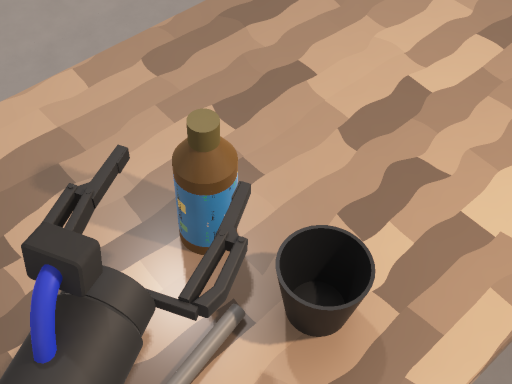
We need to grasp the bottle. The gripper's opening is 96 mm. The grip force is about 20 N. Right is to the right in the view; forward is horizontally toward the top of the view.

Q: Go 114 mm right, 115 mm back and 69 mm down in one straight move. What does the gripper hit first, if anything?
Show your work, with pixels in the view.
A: Path of the gripper's tip: [183, 169] to [324, 341]
Height above the table: 150 mm to 81 mm
Nothing is in the way.
Answer: Nothing
